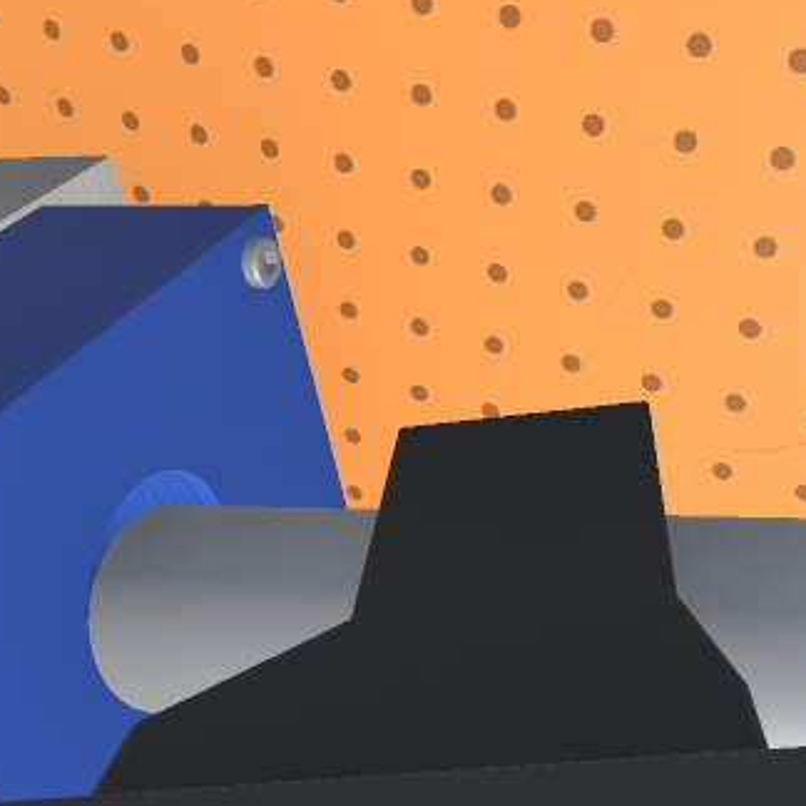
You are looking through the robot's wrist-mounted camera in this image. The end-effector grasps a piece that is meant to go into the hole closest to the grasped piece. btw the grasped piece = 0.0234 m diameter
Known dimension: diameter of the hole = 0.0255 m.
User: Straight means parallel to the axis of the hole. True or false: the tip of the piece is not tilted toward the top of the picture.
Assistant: True

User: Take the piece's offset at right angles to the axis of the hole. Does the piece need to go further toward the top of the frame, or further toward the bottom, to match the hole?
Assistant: Further toward the top

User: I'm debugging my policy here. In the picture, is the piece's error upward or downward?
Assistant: Downward

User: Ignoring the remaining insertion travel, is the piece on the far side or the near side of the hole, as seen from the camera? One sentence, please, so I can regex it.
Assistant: It is on the near side.

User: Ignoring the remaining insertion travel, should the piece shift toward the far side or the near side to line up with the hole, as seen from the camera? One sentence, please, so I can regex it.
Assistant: It should shift toward the far side.

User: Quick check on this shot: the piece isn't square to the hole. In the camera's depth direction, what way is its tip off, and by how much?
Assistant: Away from the camera, 8°

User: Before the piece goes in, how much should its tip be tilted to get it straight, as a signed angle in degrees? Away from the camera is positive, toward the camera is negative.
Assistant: -8°
